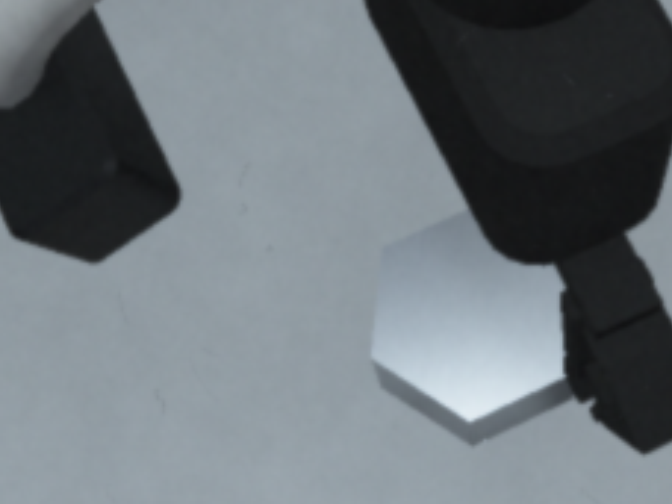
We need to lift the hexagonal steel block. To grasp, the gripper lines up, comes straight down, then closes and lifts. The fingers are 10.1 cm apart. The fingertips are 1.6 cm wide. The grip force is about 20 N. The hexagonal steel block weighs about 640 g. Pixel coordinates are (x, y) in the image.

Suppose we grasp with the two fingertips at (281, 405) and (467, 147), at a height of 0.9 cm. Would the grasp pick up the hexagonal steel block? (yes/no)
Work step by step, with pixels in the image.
Way in: clear.
The fingers overlap it by 1.8 cm from their tips.
They only catch its edge, so the first finger pushes it aside.
Answer: no
